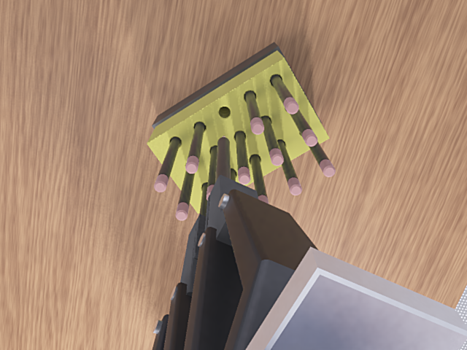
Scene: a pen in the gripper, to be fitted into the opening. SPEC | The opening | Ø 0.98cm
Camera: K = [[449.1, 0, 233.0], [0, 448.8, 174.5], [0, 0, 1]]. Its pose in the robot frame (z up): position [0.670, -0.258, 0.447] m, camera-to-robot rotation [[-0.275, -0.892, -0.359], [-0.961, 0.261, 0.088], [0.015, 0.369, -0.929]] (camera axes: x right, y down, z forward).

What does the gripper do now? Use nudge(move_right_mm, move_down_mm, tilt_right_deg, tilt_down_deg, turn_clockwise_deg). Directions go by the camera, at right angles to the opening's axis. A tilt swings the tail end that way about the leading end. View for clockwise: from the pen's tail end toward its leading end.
nudge(0.4, 0.7, 0, 0, 0)
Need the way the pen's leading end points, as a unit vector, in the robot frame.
[0.00, 0.00, -1.00]
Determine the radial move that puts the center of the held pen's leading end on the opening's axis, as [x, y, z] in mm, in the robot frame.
[-0.8, -0.1, 0.0]
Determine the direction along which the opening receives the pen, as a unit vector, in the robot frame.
[0.00, 0.00, -1.00]
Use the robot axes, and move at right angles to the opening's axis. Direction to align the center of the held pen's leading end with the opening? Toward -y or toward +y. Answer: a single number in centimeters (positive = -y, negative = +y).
0.01
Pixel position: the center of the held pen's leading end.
[223, 136]
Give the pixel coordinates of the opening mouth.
[224, 112]
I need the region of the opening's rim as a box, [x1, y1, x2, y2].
[218, 106, 230, 118]
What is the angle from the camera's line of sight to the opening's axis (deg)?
14°
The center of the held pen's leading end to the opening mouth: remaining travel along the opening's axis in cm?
Unclear from nearly end-on: roughly 5.50 to 9.30 cm. A look from the side would help.
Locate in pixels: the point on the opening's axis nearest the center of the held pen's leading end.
[224, 137]
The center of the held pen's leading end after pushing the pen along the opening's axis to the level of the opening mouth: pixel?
[224, 111]
